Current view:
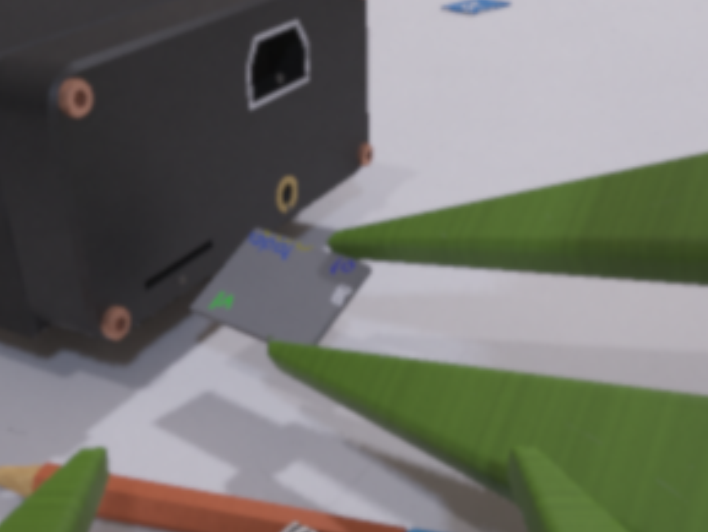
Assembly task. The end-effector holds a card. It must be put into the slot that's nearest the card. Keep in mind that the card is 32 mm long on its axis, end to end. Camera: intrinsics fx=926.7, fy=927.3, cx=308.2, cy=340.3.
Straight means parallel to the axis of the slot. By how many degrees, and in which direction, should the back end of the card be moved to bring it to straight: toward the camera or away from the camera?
7°, away from the camera

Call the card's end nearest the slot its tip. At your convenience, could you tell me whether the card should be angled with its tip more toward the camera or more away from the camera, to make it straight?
Toward

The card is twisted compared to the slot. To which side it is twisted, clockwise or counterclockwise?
Counterclockwise

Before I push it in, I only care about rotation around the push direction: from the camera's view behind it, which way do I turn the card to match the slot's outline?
Clockwise

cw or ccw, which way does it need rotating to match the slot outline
cw

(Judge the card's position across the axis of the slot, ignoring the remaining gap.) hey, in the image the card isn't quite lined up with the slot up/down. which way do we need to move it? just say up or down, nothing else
down

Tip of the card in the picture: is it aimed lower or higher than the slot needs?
higher

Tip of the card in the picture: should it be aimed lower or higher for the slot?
lower
